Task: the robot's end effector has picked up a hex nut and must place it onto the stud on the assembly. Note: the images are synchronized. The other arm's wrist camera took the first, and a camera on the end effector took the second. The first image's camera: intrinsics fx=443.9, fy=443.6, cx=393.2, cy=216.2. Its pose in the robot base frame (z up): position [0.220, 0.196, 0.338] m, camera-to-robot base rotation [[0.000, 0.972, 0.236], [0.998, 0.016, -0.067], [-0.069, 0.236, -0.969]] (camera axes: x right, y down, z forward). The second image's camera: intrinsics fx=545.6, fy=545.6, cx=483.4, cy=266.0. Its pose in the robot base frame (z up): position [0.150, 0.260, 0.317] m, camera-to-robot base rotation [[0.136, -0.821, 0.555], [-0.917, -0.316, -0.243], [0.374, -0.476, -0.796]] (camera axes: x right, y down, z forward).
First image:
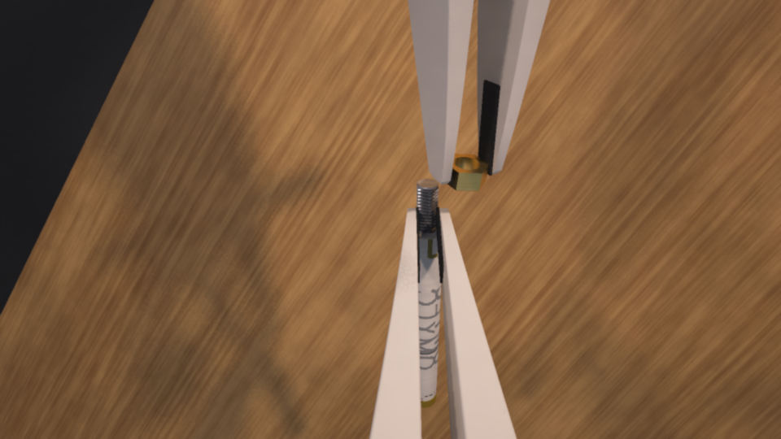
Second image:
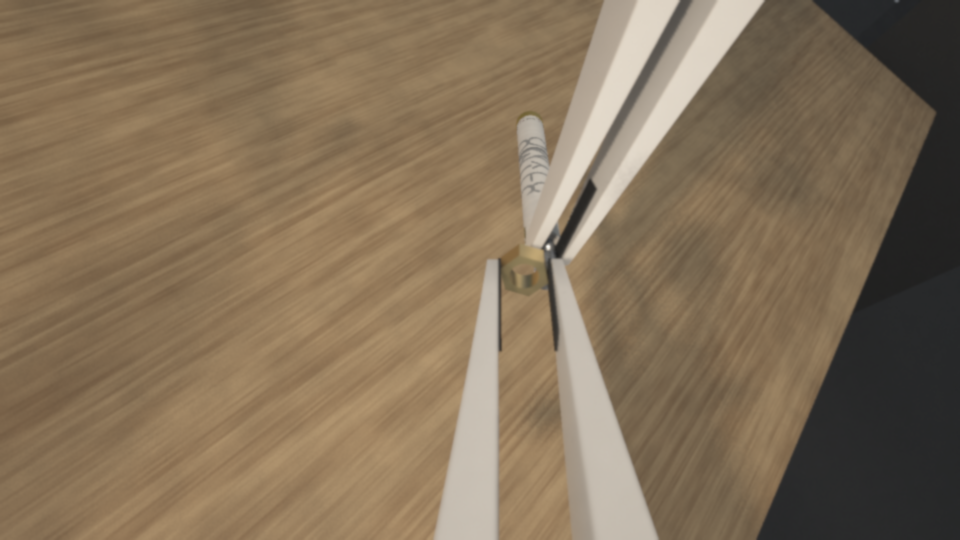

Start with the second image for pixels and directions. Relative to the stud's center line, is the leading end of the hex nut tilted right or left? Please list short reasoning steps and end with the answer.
Leading end at (524, 263)
10 mm back along its center line: (524, 282)
If it were straight, that would be at (525, 285)
The difference has a component of 1.6 px left
At about 3.51 px/mm, that's 1.6 / 3.51 = 0.5 mm
Its back end leans asin(0.5 / 10) = 3° that way, so its leading end points right
Answer: Right
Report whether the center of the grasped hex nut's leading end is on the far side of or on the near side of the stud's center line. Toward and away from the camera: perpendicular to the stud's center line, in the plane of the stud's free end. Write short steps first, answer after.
The second image: leading end at (524, 263), stud at (547, 281)
The first image: leading end at (463, 181), stud at (427, 183)
Let g be the gap along the axis, d the offset away from the second image's camera, and s the offset to the right in the second image
s ≈ -6.5 mm
In the second image it looks -6.2 mm out along the axis: 0.66 g + 0.75 d + 0.02 s = -6.2
In the first image it looks 0.8 mm out along the axis: 0.89 g + 0.39 d - 0.24 s = 0.8
Solving: g = 4.4 mm, d = -12.0 mm
Answer: Near side
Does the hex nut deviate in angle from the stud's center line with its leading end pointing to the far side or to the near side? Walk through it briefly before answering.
Leading end at (524, 263)
10 mm back along its center line: (524, 282)
If it were straight, that would be at (525, 285)
The difference has a component of 2.6 px to the near side
At about 2.62 px/mm, that's 2.6 / 2.62 = 1.0 mm
Its back end leans asin(1.0 / 10) = 6° that way, so its leading end points to the far side
Answer: Far side
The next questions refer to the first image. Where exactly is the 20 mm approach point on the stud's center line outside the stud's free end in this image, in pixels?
(428, 128)
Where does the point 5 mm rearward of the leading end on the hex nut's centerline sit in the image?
(466, 168)
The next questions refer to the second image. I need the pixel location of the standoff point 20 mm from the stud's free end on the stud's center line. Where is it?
(552, 327)
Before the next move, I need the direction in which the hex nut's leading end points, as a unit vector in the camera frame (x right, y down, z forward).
[0.07, -0.56, 0.82]
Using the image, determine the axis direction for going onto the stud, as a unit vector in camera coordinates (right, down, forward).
[0.02, -0.64, 0.77]
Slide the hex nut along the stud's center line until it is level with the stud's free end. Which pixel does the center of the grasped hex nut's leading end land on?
(523, 254)
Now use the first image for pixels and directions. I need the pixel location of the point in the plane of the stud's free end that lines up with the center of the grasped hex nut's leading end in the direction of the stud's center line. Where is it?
(462, 193)
